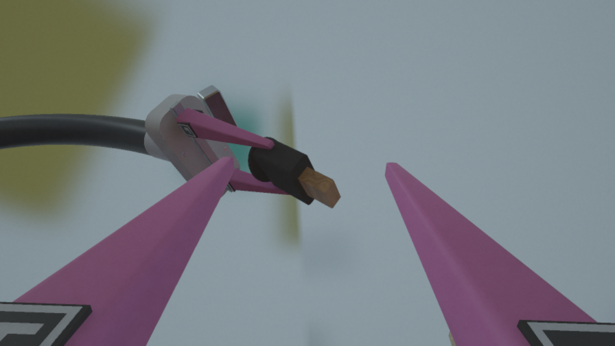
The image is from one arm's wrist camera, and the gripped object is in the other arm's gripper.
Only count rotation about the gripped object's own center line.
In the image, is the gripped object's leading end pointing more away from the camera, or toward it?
toward
